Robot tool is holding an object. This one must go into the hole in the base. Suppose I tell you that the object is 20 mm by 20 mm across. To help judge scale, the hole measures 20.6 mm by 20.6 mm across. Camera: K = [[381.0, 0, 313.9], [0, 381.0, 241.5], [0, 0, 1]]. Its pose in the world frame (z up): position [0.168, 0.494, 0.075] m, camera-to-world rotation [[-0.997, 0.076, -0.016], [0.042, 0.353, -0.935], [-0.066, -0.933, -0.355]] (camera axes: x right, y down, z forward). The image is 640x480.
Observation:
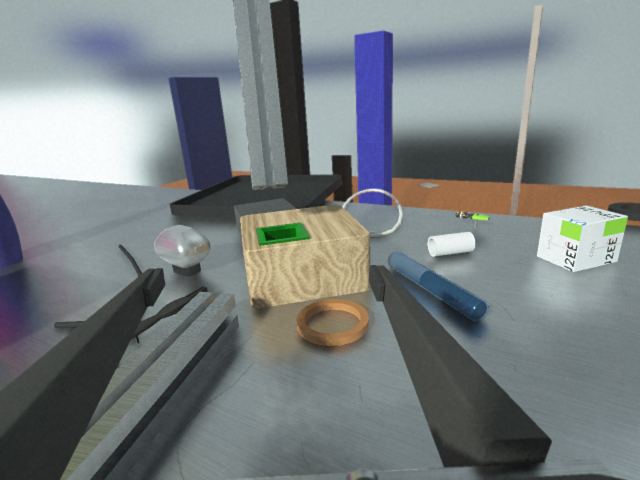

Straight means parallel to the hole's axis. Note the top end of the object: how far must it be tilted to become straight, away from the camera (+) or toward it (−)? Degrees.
-19°

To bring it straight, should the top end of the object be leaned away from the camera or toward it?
Lean it 19 degrees toward the camera.

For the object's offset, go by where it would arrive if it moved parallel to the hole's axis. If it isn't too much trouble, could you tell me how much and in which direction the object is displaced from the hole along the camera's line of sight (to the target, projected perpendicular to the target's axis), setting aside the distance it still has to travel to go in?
5.0 mm away from the camera

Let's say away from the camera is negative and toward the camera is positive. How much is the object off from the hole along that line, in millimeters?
-5.0 mm

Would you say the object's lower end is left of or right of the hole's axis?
Left

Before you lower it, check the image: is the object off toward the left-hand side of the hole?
Yes

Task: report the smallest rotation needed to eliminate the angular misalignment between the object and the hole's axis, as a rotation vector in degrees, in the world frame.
[-19, -1, 0]

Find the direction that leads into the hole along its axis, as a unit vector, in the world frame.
[0.00, 0.00, -1.00]

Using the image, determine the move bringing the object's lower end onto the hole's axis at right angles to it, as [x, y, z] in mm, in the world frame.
[-4.6, 4.6, 0.0]
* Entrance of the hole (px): (281, 232)
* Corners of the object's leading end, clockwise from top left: (253, 186), (287, 183), (284, 187), (252, 190)

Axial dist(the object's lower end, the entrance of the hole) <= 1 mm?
No
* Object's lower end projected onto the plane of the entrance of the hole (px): (274, 230)
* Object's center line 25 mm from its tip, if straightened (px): (264, 144)
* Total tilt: 19°
